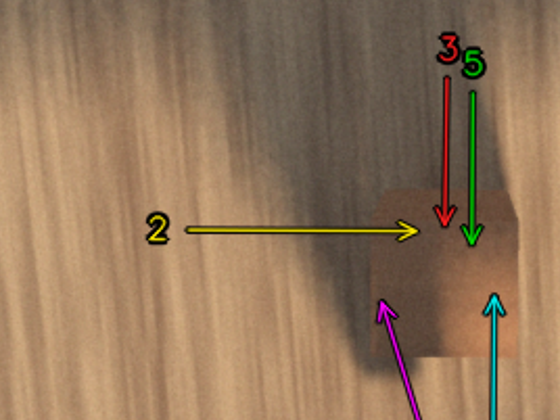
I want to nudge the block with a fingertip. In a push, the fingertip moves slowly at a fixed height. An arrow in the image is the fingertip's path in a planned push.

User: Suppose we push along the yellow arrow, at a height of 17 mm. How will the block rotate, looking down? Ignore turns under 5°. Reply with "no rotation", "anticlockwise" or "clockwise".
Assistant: clockwise
